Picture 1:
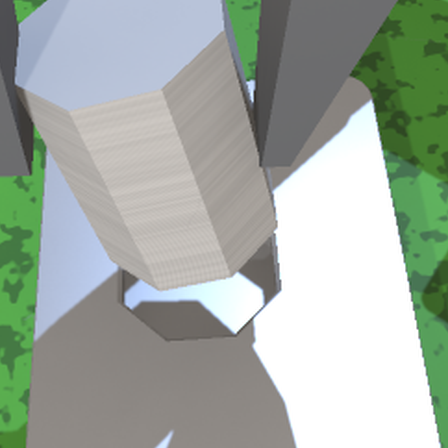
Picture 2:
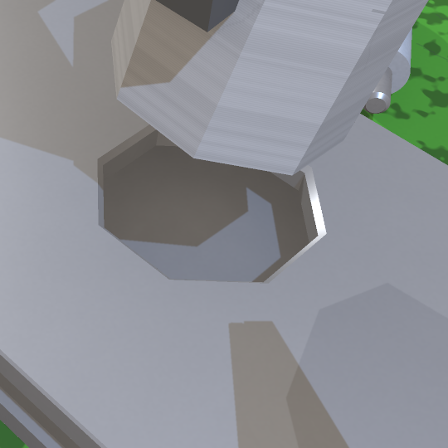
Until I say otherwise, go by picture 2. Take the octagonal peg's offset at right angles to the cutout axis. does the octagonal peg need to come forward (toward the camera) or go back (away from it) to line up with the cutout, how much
forward, 1 mm

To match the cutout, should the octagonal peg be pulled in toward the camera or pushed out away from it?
Pulled in

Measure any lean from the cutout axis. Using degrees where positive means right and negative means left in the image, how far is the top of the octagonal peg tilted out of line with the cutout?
9.8°

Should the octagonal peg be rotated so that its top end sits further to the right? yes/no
no

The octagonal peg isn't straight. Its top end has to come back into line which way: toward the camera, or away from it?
toward

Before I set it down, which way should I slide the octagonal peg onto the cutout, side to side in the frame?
Right
